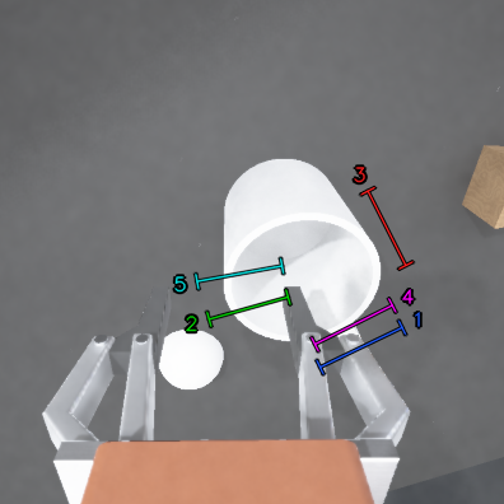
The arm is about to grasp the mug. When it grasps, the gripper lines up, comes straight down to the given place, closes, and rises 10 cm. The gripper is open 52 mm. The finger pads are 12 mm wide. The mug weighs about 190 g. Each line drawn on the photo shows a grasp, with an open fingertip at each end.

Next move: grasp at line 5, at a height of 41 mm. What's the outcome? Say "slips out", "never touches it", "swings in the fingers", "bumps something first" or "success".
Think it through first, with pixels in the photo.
Open fingertips: [197, 281] and [282, 265]
Way in: clear.
The fingers overlap it by 38 mm from their tips.
Width at the pads: 10 mm
Once gripped, the pads press on it about 10° from head-on.
Weight: about 190 g
Center of mass: [292, 244], 36 mm horizontally from the middle of where it's gripped
The pads can hold that.
Answer: success
